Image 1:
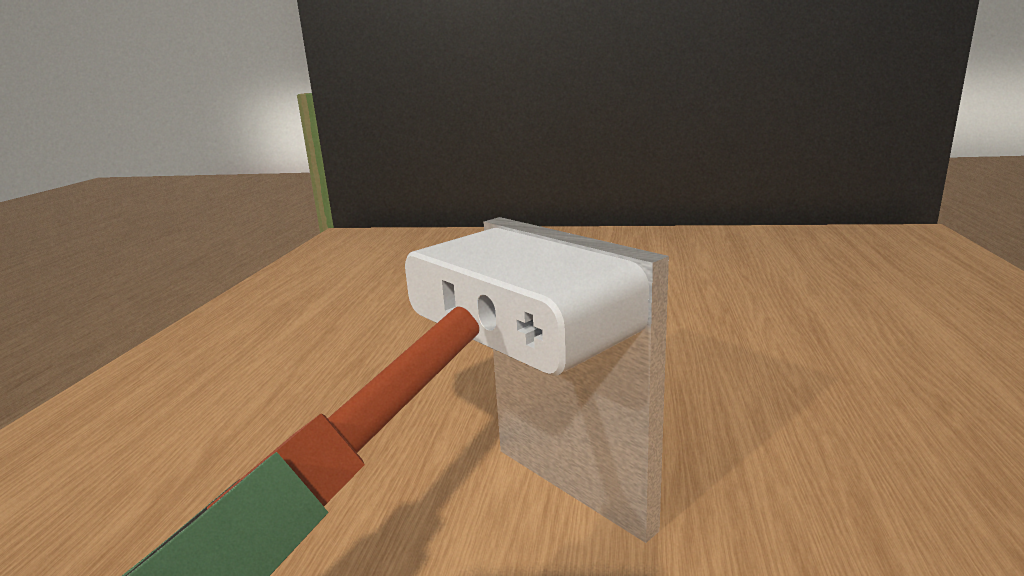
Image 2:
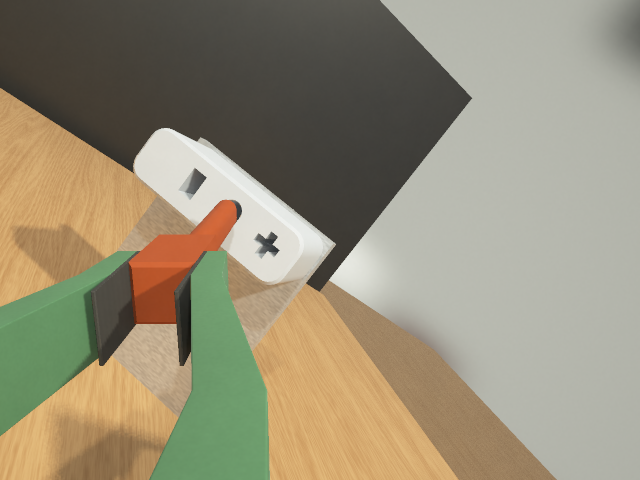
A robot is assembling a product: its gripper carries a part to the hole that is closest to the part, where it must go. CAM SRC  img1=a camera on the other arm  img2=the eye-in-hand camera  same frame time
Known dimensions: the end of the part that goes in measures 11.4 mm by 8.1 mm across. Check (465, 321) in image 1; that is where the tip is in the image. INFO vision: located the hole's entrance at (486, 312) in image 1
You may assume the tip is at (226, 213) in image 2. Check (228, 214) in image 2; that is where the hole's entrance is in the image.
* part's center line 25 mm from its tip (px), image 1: (419, 363)
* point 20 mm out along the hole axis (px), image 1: (438, 332)
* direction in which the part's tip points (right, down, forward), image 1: [0.46, -0.44, 0.77]
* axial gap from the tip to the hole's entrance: 11.1 mm
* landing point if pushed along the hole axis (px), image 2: (235, 215)
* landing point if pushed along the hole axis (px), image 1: (491, 311)

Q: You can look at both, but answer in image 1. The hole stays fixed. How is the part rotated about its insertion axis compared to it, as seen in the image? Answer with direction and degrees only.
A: counterclockwise 37 degrees

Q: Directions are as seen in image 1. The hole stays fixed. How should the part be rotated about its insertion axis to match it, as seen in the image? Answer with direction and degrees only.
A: clockwise 37 degrees

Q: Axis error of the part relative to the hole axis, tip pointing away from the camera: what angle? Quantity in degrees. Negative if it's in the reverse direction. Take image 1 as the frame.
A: +14

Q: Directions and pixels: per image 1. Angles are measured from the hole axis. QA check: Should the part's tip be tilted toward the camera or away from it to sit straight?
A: The tip should be tilted 14° toward the camera.

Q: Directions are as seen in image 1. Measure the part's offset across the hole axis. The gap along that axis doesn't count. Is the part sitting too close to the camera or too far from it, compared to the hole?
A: Too close

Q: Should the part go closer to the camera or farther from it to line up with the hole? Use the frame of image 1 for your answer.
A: Farther
